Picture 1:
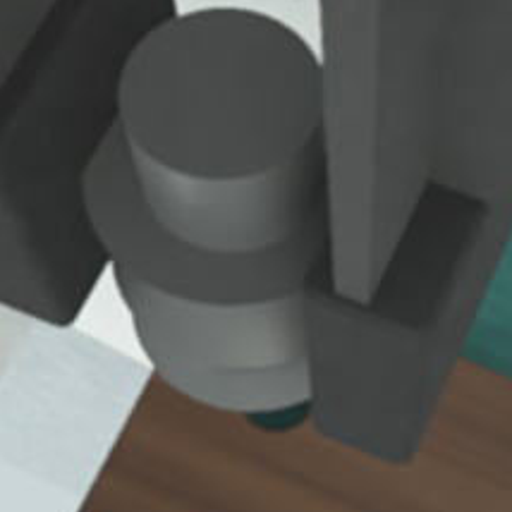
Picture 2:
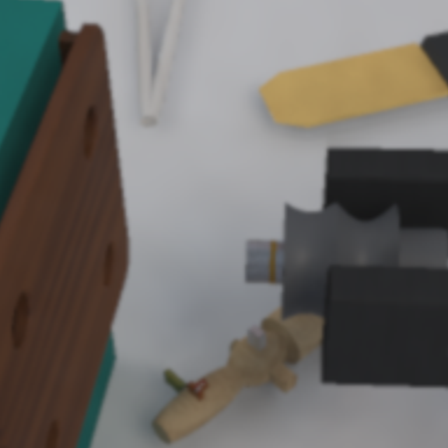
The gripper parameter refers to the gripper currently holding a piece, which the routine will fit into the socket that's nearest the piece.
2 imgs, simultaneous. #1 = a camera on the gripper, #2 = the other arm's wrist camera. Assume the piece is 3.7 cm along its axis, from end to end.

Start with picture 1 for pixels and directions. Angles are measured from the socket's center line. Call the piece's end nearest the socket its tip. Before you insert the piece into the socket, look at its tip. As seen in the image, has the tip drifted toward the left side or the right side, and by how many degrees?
The right side, 6 degrees
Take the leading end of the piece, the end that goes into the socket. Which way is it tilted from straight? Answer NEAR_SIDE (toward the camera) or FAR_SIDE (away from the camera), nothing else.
NEAR_SIDE
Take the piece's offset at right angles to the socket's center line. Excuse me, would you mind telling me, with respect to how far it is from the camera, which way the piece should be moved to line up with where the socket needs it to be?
Farther from the camera
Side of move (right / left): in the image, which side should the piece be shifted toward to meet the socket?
Right
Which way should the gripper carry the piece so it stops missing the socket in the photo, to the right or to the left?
It should carry it to the right.
